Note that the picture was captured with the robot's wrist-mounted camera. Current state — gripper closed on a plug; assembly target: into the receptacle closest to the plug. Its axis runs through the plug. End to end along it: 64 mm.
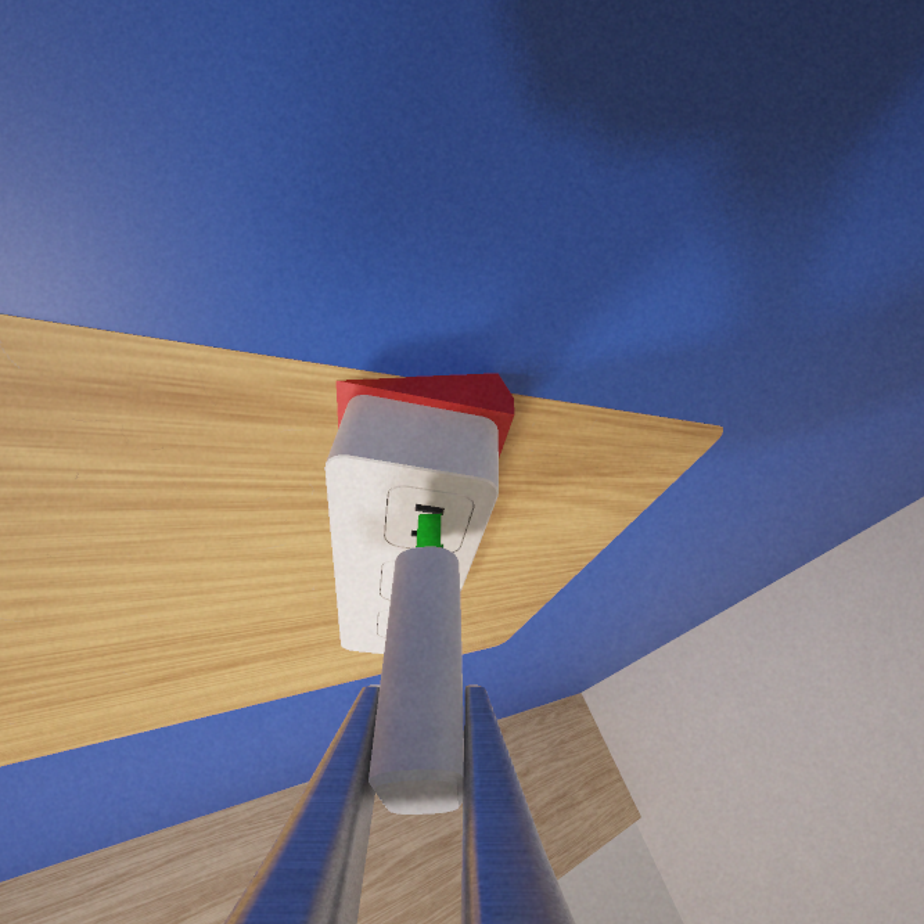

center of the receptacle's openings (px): x=426, y=522
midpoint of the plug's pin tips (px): x=431, y=530
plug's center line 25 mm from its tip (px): x=428, y=605
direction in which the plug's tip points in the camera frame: [-0.04, -0.68, 0.73]
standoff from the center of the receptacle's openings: 2.1 mm
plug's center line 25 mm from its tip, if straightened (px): x=421, y=610
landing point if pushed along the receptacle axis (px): x=432, y=524
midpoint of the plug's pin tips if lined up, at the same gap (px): x=426, y=528

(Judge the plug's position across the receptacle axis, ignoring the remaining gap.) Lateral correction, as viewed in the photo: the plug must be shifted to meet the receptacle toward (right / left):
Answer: Left

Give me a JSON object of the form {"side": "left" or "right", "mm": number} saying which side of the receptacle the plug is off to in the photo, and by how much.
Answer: {"side": "right", "mm": 1.6}

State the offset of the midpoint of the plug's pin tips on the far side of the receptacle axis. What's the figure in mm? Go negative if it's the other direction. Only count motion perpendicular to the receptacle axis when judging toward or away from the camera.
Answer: +0.5

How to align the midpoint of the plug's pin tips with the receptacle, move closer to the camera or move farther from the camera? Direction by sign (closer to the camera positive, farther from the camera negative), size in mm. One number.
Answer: +0.5

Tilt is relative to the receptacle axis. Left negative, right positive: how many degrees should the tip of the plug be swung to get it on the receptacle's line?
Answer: 3°

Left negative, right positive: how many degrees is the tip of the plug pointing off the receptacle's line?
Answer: -3°

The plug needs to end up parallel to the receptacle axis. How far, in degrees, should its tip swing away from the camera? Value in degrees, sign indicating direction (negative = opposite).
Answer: -7

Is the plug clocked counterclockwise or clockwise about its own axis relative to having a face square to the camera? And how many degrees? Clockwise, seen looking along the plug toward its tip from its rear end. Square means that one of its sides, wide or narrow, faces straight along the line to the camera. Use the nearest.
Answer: 6° counterclockwise

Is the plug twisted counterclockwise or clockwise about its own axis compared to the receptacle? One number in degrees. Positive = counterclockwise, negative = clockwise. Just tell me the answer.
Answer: +12

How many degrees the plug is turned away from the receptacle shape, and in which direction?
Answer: 12° counterclockwise
